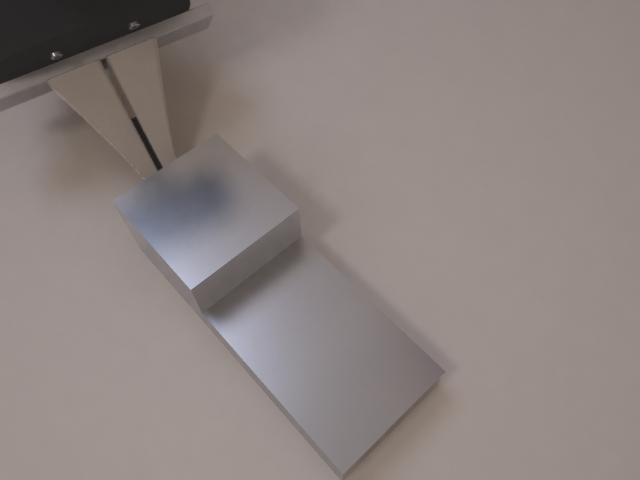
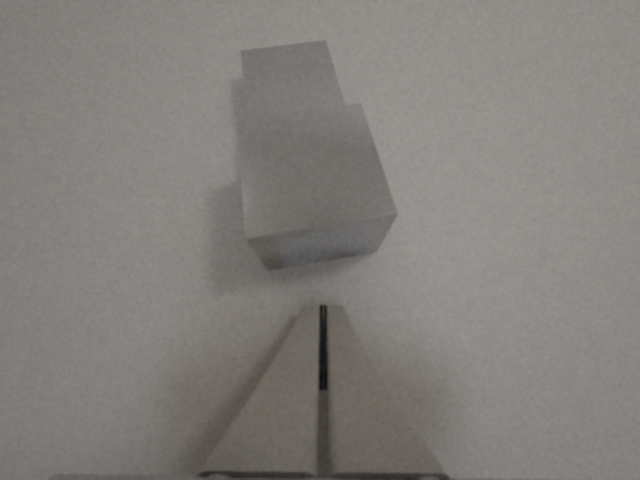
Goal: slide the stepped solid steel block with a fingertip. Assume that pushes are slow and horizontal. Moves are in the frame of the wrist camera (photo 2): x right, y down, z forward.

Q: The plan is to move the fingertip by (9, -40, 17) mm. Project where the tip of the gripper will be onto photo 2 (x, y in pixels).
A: (342, 219)

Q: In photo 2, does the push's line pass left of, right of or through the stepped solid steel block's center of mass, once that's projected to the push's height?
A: Right of it

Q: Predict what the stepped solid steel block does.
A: It slides, and turns counterclockwise by about 5° (seen from above).
